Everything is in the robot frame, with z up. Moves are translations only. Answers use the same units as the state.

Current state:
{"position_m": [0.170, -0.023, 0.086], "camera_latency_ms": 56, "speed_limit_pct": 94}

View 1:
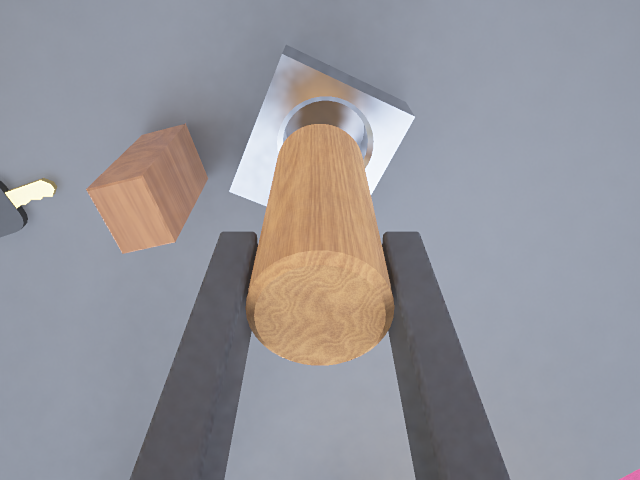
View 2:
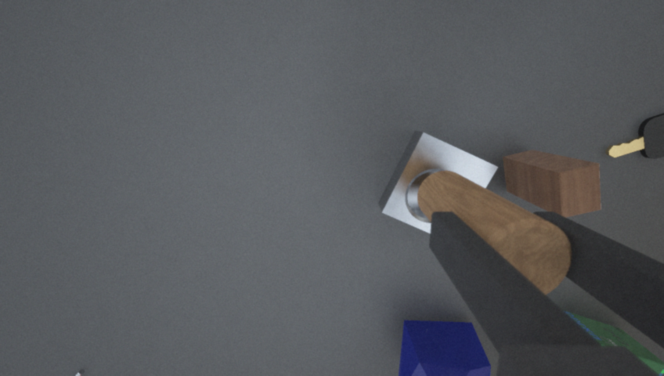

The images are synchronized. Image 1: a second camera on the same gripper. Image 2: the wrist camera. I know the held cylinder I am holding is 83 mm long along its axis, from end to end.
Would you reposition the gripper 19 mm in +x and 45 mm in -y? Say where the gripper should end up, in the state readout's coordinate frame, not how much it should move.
[0.189, -0.068, 0.086]
